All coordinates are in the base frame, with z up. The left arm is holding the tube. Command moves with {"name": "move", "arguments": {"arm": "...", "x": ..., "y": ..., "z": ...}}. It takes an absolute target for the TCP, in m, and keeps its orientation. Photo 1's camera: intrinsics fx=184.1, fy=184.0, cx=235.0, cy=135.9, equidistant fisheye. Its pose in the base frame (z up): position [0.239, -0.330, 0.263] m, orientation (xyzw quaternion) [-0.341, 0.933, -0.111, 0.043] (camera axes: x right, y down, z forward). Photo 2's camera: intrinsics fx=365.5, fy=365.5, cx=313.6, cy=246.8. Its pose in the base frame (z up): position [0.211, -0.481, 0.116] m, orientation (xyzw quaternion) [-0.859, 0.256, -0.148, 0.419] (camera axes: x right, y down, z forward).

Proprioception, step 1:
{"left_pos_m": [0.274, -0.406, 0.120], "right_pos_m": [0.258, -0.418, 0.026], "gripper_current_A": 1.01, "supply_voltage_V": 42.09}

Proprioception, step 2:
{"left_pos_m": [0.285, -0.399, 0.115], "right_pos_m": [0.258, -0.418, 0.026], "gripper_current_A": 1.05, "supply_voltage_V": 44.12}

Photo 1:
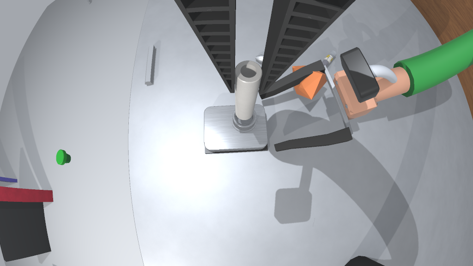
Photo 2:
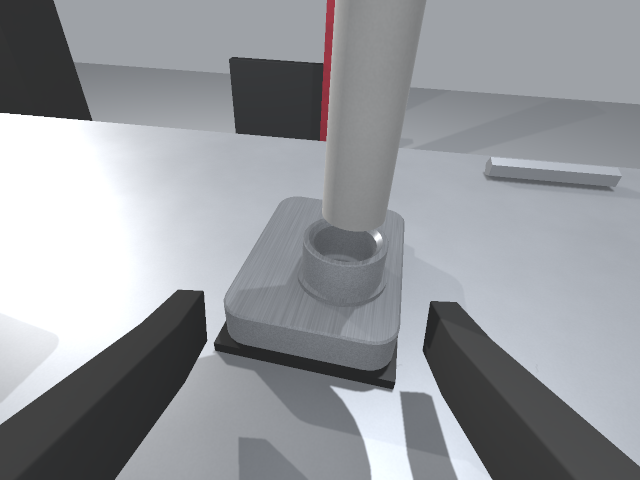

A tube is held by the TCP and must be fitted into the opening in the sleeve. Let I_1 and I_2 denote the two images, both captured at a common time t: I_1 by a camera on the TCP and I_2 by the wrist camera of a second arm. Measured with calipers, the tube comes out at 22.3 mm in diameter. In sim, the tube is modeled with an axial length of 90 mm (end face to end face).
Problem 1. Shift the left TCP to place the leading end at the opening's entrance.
{"name": "move", "arguments": {"arm": "left", "x": 0.283, "y": -0.398, "z": 0.104}}

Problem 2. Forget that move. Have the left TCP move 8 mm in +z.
{"name": "move", "arguments": {"arm": "left", "x": 0.285, "y": -0.399, "z": 0.123}}
